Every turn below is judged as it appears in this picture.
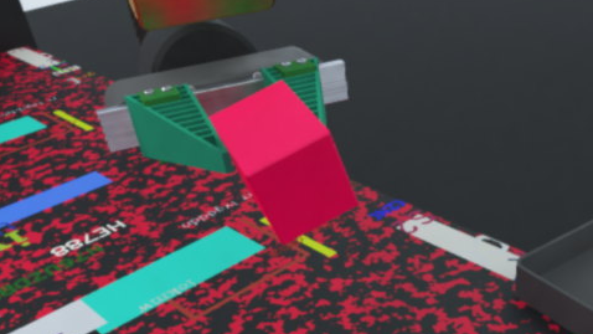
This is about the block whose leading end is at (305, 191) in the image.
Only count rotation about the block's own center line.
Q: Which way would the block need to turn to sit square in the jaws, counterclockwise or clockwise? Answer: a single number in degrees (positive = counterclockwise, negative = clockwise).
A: -15
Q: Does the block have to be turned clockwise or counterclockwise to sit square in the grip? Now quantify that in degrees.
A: Clockwise, 15°
